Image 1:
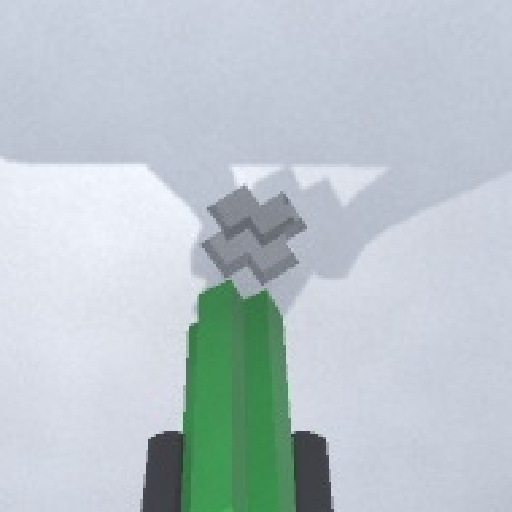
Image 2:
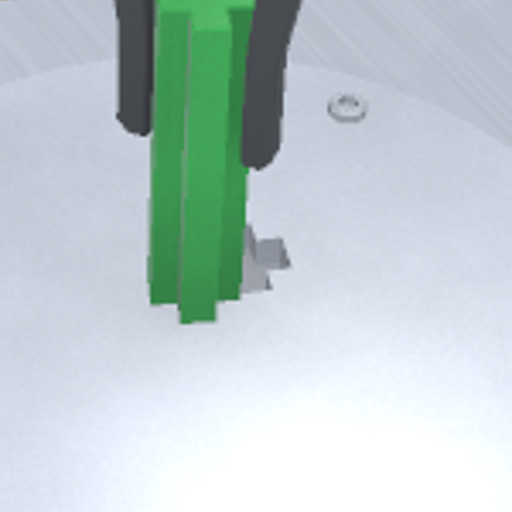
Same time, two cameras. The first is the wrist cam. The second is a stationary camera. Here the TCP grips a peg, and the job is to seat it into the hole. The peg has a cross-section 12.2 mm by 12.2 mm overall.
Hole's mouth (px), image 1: (253,236)
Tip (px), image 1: (235,320)
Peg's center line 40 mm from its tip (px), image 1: (237,483)
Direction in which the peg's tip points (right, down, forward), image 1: [-0.01, -0.56, 0.83]
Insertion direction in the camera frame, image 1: [0.01, -0.53, 0.85]
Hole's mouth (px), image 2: (239,258)
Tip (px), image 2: (193,290)
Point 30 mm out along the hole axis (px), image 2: (247,96)
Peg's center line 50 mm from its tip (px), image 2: (205,20)
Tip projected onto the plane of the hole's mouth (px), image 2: (192,306)
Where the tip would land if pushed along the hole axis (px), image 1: (235,311)
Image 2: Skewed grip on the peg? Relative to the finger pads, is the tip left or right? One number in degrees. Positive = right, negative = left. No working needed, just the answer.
-1
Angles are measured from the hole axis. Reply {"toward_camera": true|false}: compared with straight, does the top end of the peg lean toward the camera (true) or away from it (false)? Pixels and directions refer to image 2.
{"toward_camera": true}
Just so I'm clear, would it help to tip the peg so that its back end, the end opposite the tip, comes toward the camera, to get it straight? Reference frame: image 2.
No
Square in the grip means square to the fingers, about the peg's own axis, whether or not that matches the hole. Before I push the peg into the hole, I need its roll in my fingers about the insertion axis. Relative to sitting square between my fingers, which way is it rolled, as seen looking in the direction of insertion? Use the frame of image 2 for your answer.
Counterclockwise
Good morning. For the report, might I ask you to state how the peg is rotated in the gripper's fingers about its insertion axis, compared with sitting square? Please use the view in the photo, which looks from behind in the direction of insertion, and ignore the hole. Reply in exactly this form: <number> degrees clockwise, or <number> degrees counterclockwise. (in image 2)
28 degrees counterclockwise
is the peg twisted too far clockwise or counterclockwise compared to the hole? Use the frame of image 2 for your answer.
clockwise
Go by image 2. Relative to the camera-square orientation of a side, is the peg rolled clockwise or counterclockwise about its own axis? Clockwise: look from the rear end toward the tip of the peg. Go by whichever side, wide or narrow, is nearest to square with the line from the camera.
Counterclockwise
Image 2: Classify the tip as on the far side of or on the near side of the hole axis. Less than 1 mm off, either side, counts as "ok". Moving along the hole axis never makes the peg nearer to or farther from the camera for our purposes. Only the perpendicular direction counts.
Near side
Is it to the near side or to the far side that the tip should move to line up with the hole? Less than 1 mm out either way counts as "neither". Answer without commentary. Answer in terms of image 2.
Far side
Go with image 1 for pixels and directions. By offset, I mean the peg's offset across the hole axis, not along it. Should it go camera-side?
Yes.
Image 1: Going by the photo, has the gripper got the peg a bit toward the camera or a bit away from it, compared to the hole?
A bit away from the camera, 11 mm.
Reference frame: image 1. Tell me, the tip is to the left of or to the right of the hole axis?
Left
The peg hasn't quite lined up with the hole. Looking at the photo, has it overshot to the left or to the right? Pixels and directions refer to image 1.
It has overshot to the left.
